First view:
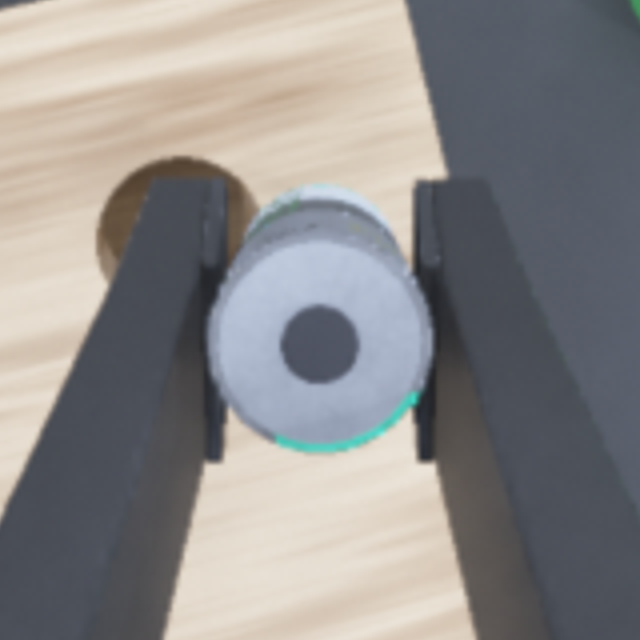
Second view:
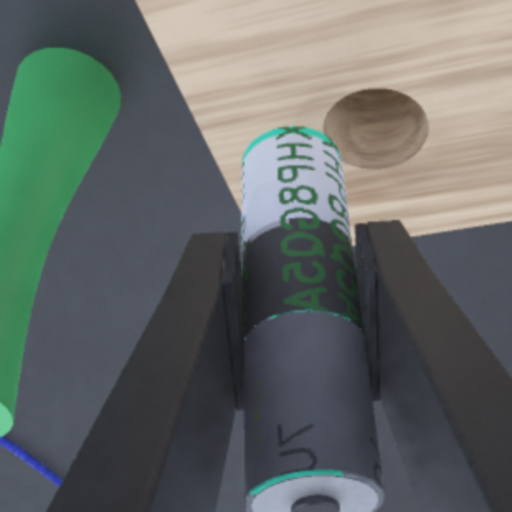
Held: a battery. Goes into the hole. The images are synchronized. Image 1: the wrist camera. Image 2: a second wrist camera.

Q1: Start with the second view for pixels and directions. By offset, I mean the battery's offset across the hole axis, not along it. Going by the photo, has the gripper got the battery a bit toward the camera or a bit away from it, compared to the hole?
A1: A bit toward the camera, 1 mm.

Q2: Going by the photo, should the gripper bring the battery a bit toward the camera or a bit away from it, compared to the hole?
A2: A bit away from the camera, 1 mm.

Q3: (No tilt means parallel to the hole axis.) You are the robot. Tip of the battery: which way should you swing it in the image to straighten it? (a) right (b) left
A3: a

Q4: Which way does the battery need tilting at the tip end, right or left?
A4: Right
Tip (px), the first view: (320, 263)
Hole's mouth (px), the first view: (181, 241)
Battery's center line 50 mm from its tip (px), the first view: (320, 319)
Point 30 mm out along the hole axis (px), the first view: (189, 267)
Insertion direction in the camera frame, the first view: [-0.10, -0.03, 0.99]
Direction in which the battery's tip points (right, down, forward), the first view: [0.00, -0.03, 1.00]
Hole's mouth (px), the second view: (375, 130)
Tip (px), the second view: (291, 162)
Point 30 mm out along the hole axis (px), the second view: (378, 248)
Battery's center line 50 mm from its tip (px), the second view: (308, 402)
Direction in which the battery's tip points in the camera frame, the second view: [-0.05, -0.75, 0.65]
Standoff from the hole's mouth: 11 mm
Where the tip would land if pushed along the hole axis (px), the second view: (294, 124)
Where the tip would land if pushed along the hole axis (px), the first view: (311, 254)
